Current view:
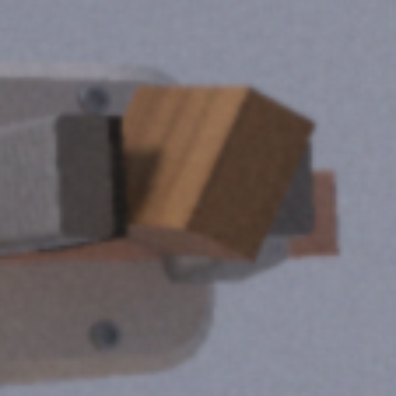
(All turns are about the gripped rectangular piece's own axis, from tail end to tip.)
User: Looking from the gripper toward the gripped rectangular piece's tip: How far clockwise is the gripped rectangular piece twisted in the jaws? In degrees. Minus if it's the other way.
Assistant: -26
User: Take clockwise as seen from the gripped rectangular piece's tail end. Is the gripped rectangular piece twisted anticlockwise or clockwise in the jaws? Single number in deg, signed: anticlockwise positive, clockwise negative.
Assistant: 26
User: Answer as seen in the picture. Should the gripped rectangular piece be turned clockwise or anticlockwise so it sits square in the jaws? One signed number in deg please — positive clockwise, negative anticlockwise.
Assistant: -26
